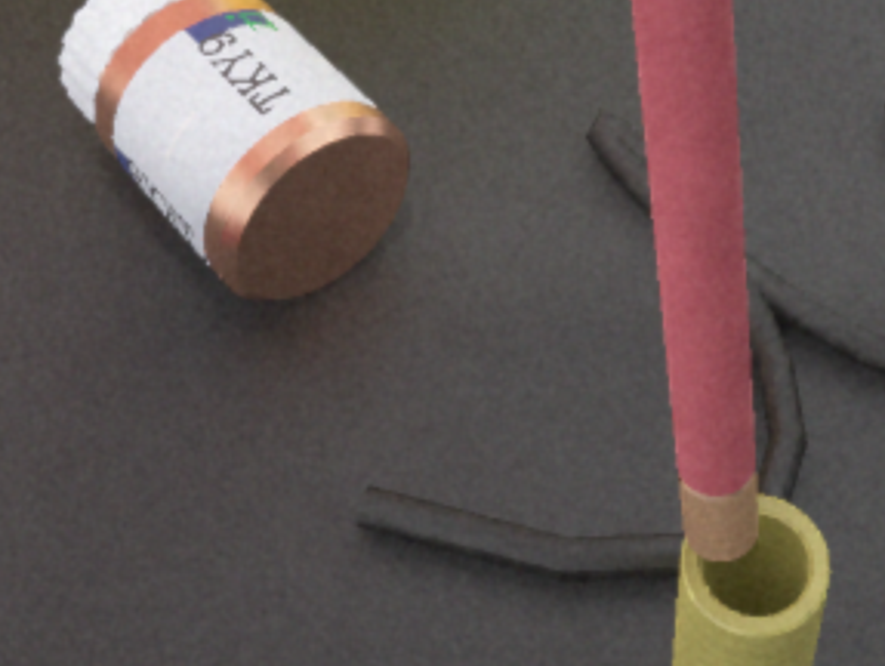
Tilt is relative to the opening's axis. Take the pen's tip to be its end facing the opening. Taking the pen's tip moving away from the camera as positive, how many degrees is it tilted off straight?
-4°
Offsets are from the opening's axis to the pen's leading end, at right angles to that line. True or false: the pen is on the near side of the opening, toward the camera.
False
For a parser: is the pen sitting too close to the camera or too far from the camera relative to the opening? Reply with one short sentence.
It is too far from the camera.
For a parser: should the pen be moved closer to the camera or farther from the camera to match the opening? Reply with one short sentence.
It should be moved closer to the camera.
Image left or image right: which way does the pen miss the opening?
Image left
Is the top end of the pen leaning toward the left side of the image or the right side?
Left side
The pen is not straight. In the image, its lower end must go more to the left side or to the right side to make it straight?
left
